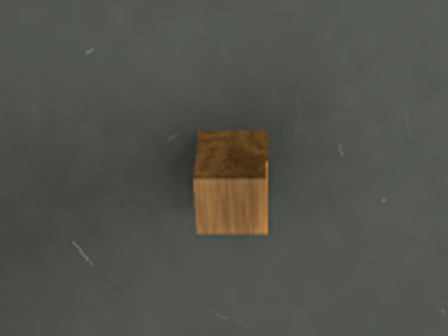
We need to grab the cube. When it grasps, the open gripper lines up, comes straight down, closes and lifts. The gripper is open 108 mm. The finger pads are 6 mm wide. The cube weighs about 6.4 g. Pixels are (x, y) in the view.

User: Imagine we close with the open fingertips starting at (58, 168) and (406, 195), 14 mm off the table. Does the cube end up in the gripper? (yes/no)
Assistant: yes
